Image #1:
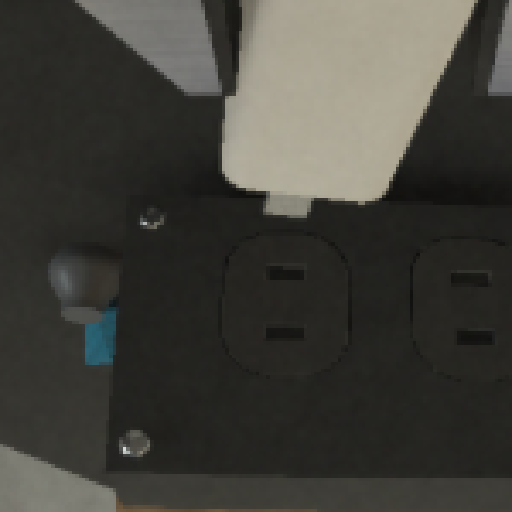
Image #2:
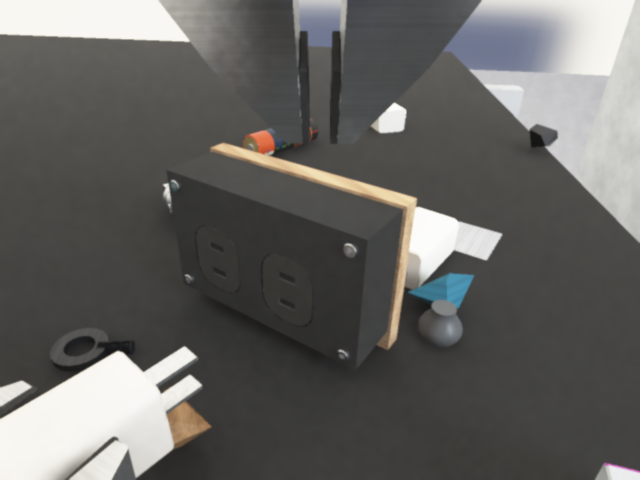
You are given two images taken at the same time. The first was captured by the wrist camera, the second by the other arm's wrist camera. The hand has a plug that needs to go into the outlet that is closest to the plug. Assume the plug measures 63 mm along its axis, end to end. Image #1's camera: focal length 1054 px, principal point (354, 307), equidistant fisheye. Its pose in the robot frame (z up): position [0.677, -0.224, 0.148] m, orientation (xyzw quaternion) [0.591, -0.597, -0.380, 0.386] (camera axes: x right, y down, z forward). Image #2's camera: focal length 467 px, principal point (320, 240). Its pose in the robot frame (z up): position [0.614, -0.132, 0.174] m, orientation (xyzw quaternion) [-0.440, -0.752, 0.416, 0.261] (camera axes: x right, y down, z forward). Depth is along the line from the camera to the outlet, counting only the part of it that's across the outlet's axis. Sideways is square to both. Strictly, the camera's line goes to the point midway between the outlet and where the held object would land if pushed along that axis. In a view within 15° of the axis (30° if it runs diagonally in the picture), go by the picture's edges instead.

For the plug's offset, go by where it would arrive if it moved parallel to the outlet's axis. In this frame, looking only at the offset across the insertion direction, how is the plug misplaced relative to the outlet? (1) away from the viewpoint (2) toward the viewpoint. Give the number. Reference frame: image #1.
2
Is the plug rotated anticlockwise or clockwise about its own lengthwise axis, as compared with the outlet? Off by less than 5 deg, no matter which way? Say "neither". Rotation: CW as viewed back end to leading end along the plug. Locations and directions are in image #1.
neither
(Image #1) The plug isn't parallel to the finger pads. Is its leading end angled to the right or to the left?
Left
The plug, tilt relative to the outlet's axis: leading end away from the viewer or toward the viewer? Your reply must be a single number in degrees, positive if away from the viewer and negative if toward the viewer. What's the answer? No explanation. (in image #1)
-2
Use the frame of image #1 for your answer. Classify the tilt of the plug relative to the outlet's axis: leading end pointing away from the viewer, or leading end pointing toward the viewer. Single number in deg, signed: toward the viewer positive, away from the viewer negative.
2
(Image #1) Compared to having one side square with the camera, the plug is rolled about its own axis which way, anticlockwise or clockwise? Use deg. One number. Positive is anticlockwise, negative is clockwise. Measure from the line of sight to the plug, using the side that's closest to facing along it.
13
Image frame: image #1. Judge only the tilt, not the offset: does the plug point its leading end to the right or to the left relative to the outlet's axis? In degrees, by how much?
8 deg left
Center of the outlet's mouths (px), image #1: (285, 301)
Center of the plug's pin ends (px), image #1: (285, 177)
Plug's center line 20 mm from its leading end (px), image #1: (310, 99)
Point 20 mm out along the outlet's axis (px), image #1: (289, 254)
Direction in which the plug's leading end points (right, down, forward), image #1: [-0.23, 0.43, 0.87]
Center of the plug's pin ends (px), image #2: (194, 367)
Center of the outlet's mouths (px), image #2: (286, 291)
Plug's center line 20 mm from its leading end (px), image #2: (135, 407)
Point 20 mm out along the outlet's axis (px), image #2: (252, 318)
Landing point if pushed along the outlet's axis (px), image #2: (289, 289)
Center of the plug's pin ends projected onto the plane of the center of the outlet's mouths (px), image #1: (277, 309)
